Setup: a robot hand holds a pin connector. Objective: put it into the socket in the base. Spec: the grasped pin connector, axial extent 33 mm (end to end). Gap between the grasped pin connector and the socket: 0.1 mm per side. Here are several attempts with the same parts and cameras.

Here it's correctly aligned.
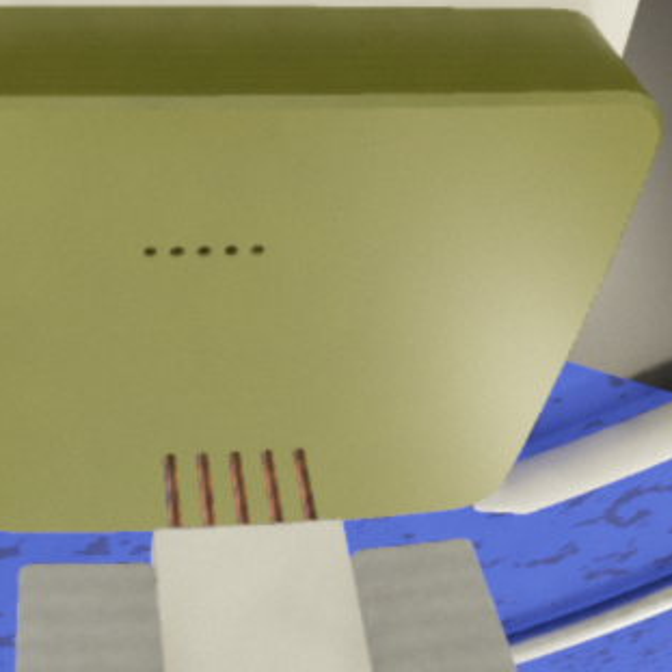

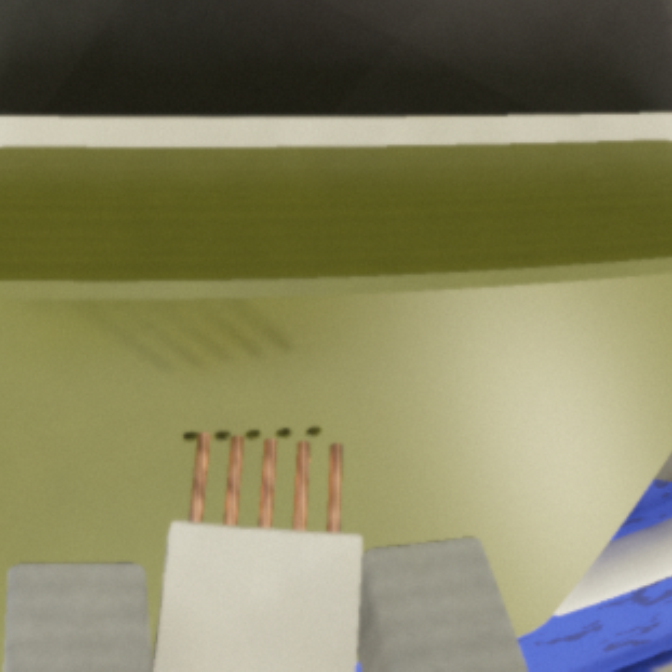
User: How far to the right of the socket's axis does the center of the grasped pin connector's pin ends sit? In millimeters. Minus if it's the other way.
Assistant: +1.3
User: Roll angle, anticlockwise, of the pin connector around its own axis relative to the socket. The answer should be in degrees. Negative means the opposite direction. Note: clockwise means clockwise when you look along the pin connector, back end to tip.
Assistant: +1
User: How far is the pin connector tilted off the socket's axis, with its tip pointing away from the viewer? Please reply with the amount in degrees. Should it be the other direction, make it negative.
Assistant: -13
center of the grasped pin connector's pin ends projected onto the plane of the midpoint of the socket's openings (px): [263, 401]

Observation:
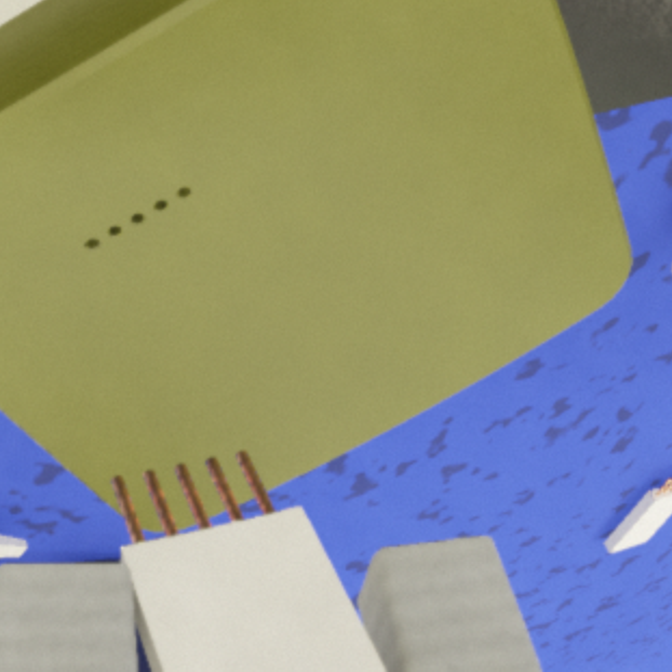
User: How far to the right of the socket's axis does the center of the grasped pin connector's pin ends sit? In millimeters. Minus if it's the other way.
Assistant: -1.8
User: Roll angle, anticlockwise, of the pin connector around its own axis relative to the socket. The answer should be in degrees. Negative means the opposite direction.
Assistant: -32
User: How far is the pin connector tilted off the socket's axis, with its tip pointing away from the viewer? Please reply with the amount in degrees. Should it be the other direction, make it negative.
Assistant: +2
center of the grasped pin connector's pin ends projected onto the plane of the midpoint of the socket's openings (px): [126, 250]

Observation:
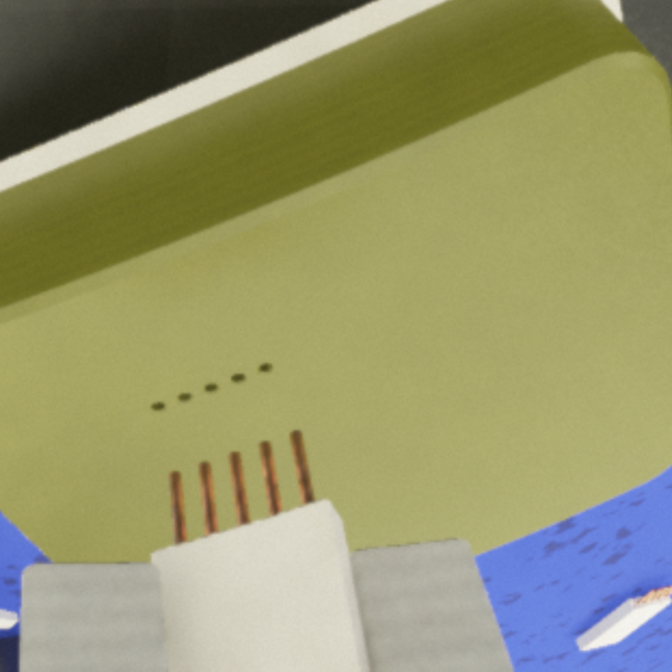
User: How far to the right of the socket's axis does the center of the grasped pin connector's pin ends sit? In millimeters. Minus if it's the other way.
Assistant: +0.9
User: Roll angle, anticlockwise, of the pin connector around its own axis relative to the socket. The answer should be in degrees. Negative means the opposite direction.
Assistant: +2
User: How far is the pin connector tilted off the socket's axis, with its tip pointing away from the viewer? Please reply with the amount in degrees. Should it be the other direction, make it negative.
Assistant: 0
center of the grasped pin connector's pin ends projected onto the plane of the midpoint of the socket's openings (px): [214, 353]

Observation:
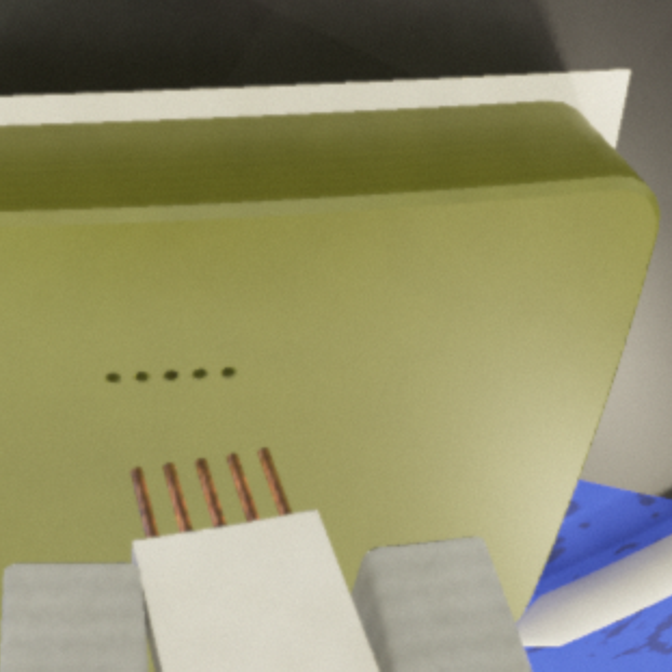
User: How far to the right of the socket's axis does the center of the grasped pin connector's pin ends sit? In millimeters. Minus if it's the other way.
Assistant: +1.5
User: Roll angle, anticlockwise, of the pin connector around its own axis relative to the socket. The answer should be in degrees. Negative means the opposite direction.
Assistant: -1
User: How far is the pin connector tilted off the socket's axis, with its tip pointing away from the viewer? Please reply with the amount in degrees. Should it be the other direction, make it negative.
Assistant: -7
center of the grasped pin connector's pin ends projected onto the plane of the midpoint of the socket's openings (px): [186, 363]

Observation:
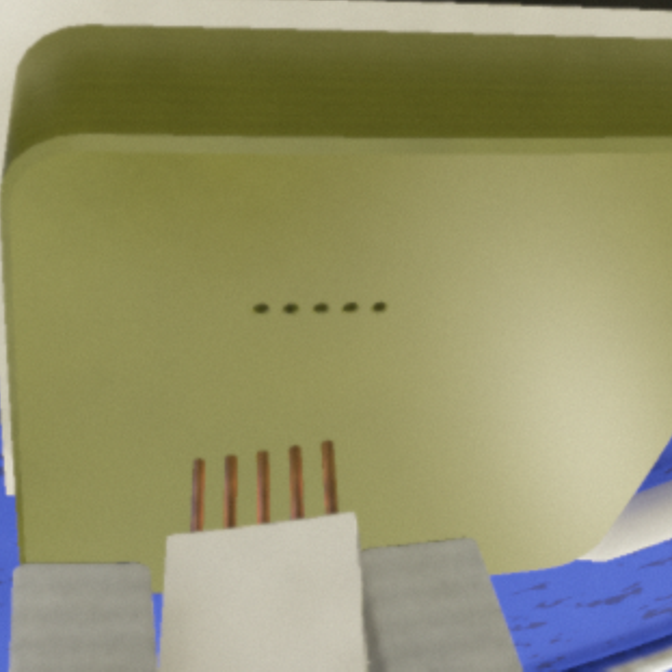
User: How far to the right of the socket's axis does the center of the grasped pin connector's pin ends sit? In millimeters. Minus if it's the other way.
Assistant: -6.4
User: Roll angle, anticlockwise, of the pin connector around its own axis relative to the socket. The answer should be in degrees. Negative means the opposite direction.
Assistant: +19
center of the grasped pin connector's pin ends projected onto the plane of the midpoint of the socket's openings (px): [250, 346]

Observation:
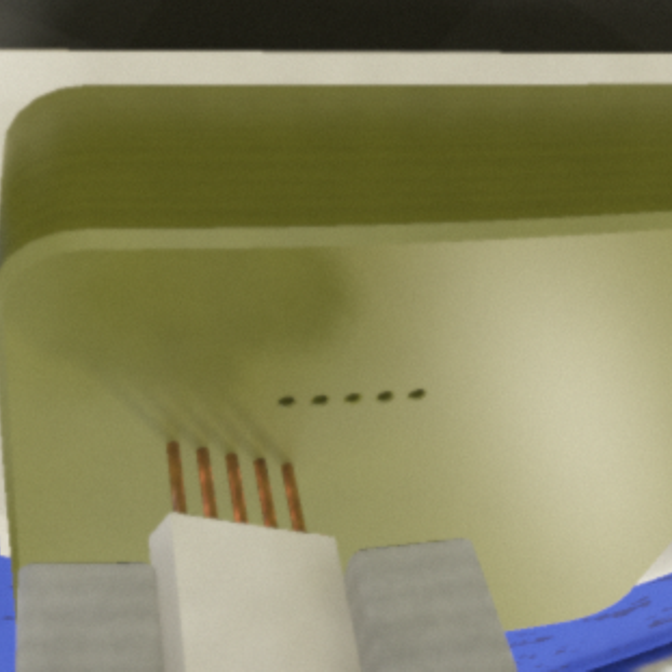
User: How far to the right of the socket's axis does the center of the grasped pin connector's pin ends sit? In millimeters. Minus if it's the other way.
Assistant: -9.8
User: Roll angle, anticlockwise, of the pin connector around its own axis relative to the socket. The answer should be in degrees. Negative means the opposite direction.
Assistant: -21
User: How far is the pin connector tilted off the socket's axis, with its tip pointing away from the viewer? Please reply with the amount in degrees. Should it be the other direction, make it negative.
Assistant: +2
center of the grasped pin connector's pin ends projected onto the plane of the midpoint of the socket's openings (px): [231, 454]

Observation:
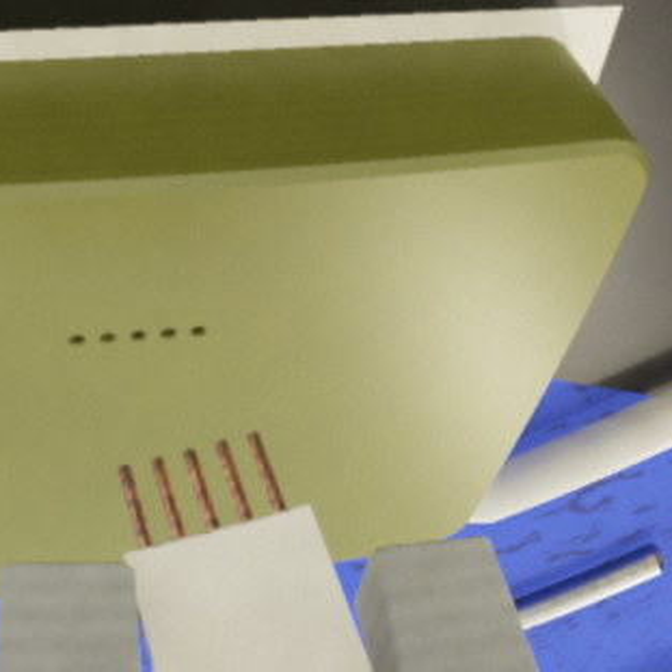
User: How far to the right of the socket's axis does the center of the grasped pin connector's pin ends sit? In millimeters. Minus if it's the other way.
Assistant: +2.3
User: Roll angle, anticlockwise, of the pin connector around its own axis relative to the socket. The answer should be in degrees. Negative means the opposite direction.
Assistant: +6
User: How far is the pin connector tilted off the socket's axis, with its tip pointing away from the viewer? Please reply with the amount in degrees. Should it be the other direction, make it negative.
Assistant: -5
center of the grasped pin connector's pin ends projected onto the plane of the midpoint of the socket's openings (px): [166, 334]
